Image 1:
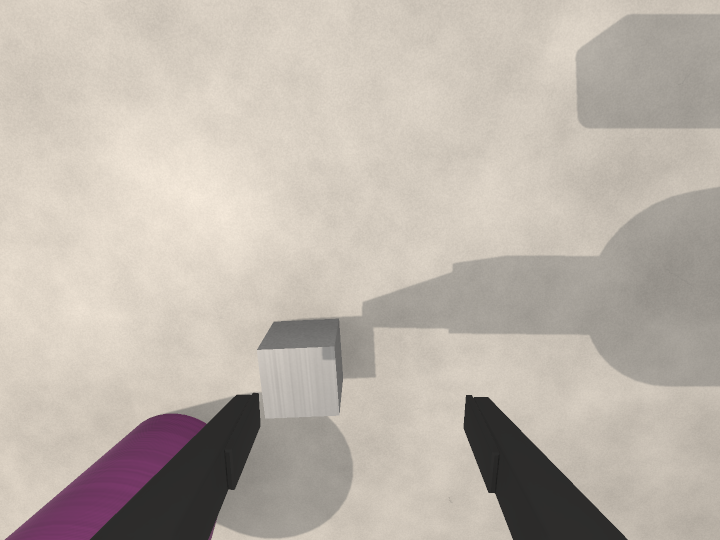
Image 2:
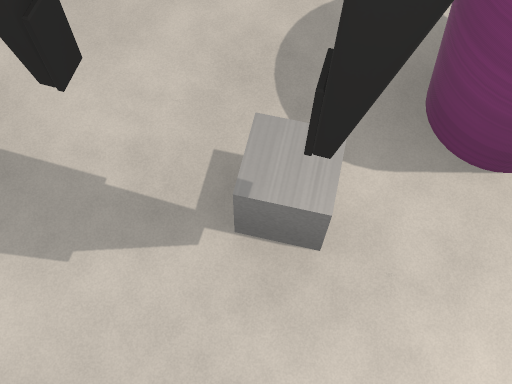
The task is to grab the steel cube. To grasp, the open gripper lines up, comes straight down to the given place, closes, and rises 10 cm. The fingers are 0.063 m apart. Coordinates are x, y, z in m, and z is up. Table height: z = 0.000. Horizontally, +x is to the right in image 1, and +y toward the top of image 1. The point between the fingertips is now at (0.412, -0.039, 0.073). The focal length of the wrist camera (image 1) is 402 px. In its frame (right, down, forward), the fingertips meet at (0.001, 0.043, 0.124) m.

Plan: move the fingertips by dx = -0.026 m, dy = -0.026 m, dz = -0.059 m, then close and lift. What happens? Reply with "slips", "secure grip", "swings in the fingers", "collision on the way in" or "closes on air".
secure grip

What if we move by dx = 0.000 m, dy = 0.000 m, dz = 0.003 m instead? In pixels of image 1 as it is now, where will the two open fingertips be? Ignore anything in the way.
(257, 415) and (467, 417)
